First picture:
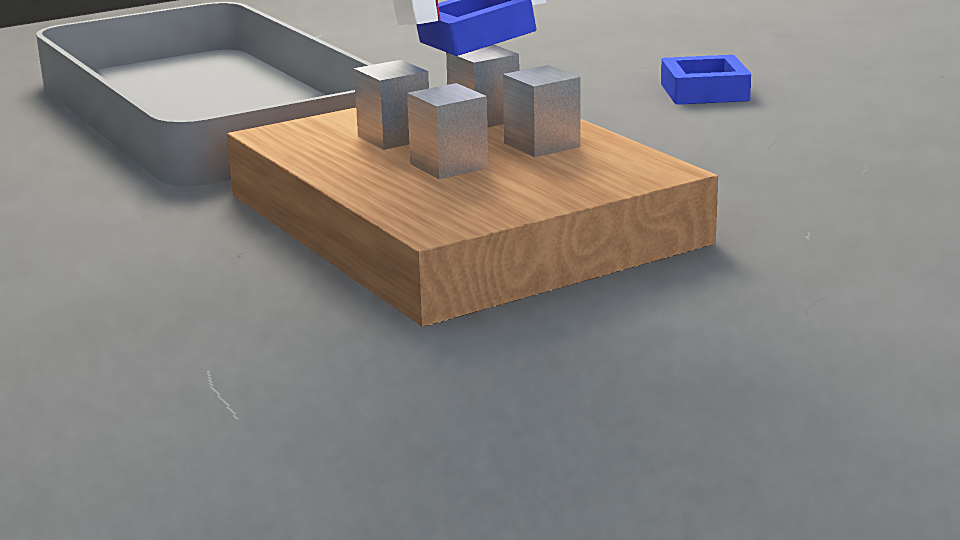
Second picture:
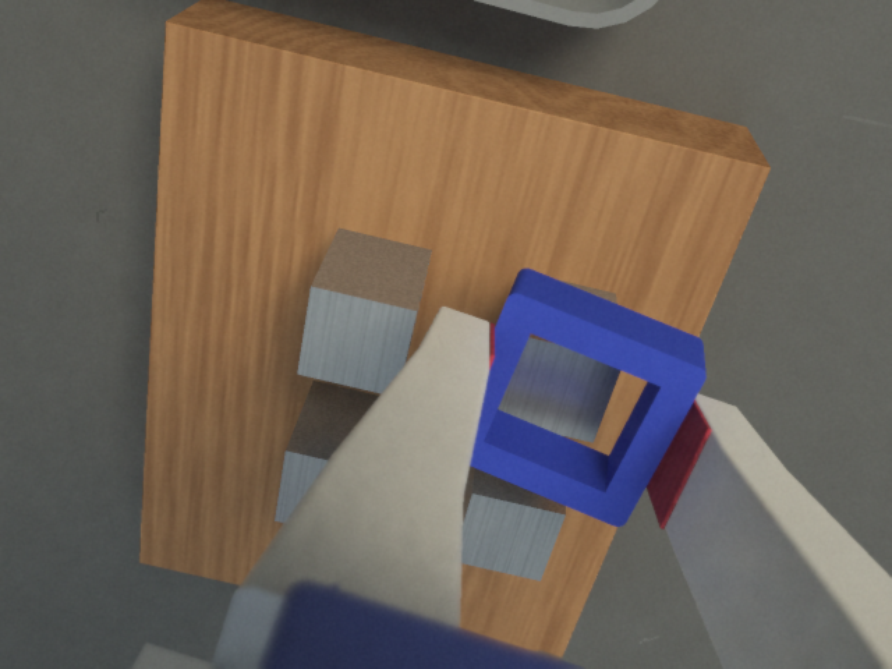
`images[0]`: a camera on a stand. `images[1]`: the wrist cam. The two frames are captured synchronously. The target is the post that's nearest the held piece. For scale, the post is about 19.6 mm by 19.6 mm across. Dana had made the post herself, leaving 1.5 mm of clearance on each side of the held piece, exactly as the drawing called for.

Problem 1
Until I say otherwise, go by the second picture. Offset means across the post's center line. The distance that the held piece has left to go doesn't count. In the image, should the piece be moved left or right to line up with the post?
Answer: Left

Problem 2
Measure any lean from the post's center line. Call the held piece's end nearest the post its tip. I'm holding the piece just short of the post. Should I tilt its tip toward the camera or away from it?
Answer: Toward the camera.

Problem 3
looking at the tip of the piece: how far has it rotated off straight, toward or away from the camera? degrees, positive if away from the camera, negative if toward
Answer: +7°

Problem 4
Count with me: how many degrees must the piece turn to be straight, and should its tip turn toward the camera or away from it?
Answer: 7 degrees, toward the camera.

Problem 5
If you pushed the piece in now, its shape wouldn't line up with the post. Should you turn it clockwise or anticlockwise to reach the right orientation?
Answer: Turn it anticlockwise.

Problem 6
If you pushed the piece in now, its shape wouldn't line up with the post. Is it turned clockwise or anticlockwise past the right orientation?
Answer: It's turned clockwise past it.

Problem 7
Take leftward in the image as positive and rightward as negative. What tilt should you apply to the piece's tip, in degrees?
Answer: 6°

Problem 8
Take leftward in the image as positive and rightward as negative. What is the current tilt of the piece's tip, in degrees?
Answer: -6°

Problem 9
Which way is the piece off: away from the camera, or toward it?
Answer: toward

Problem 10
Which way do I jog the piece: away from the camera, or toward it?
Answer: away

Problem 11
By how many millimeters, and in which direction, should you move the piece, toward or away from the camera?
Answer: 4.9 mm away from the camera
